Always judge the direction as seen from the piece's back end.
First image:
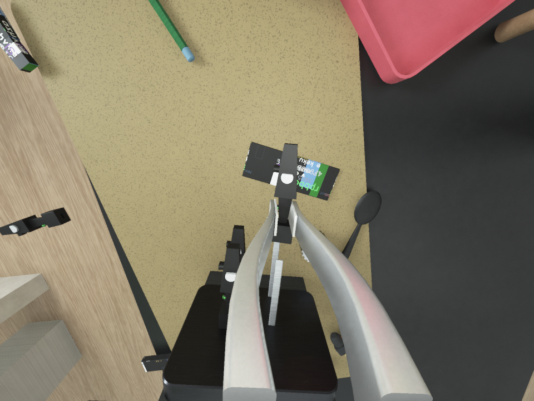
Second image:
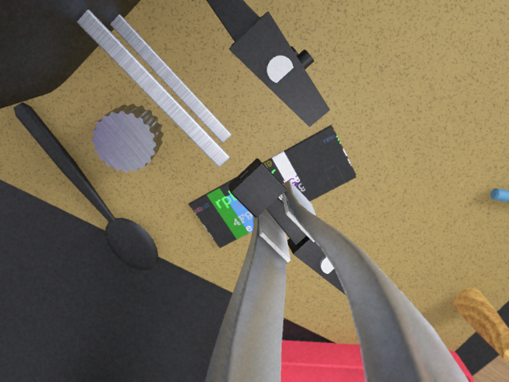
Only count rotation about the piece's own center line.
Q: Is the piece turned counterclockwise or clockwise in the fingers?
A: Clockwise
